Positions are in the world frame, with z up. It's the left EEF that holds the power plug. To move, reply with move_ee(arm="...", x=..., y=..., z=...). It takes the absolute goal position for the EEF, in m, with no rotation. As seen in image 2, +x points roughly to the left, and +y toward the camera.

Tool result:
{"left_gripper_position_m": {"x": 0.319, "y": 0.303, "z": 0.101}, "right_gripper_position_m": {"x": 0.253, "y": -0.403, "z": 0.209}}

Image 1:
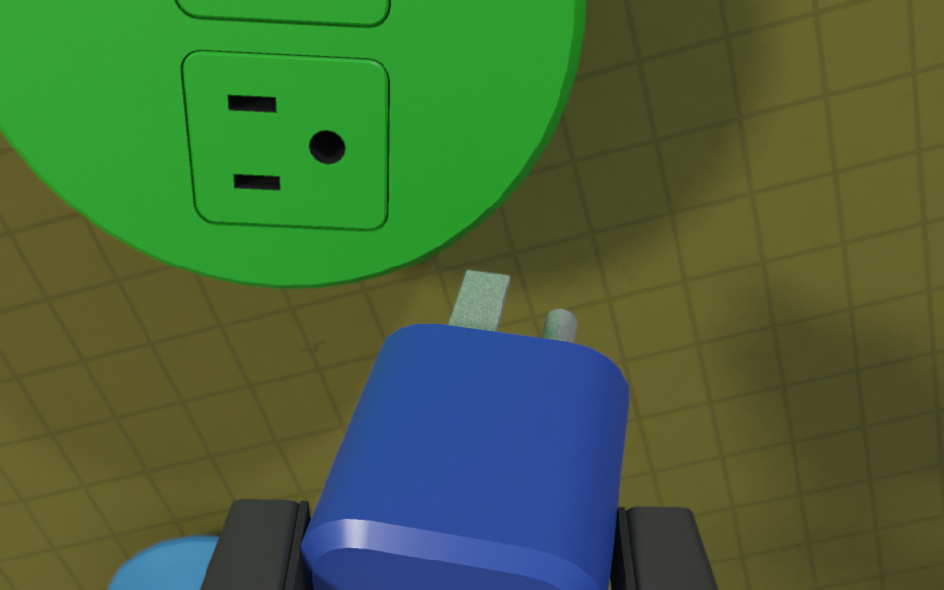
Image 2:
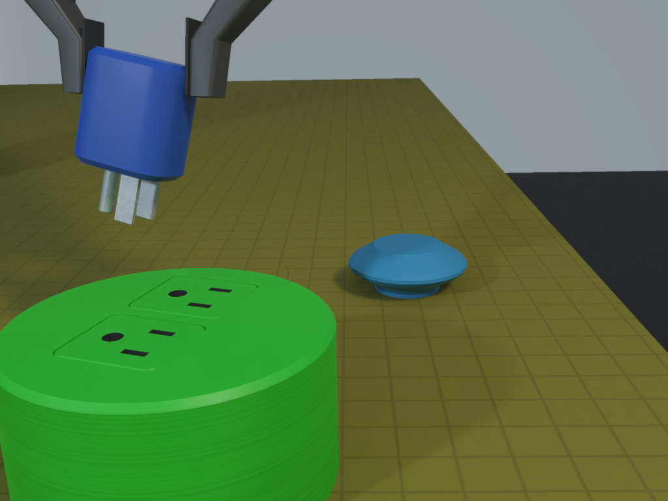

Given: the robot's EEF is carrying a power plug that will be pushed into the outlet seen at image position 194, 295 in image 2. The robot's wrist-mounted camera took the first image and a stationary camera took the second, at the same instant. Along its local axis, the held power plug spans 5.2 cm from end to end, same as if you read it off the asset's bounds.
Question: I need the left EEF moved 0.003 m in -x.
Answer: move_ee(arm="left", x=0.316, y=0.303, z=0.101)
